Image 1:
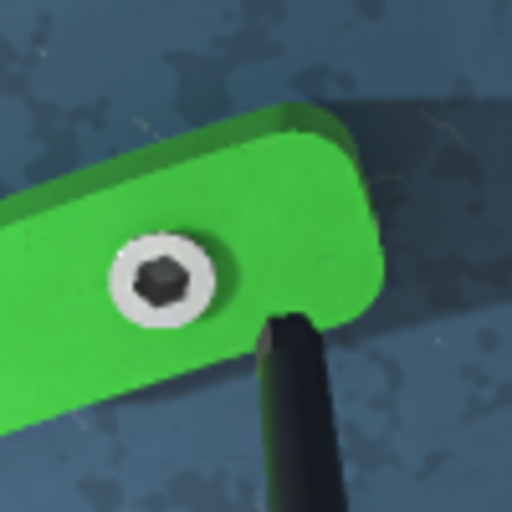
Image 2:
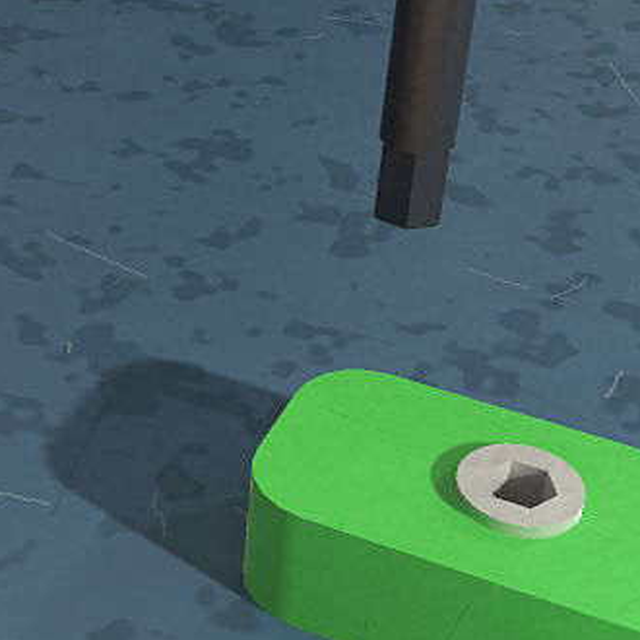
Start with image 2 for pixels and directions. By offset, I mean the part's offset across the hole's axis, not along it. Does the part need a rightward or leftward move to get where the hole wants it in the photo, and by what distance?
Rightward, 19 mm

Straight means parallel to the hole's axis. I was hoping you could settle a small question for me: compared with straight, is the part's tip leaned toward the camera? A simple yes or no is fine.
Yes

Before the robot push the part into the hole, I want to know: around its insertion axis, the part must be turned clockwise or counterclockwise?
Counterclockwise

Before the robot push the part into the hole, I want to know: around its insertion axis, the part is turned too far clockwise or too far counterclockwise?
Too far clockwise

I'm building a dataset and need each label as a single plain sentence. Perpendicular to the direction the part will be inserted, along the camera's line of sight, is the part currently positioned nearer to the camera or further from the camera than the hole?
It is positioned further from the camera.

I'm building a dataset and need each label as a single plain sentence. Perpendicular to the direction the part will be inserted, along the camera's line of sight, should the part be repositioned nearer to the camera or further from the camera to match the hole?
It should be repositioned nearer to the camera.

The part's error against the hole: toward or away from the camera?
Away
